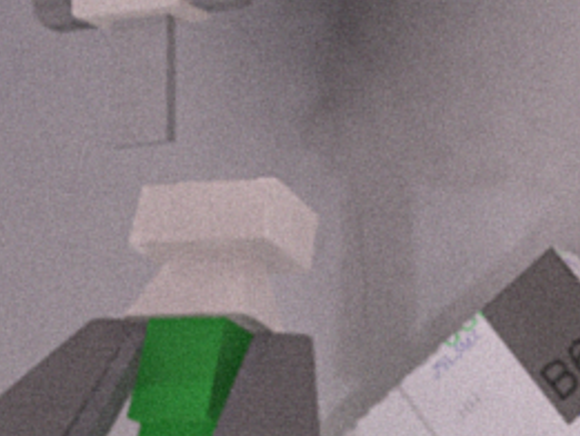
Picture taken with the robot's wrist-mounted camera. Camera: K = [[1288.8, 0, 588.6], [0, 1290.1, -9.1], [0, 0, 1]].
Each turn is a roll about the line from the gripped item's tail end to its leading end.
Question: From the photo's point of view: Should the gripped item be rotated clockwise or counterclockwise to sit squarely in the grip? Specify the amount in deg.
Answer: 21° clockwise

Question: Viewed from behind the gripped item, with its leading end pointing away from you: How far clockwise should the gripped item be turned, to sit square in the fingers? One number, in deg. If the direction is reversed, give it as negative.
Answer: +21
